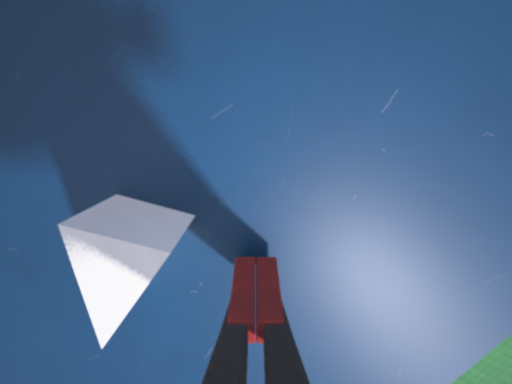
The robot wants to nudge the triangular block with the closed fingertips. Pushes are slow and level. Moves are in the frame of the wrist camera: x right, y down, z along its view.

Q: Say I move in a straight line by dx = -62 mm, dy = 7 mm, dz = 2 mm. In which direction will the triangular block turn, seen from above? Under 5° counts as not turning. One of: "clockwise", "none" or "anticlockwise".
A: clockwise

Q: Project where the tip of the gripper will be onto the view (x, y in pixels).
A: [124, 279]
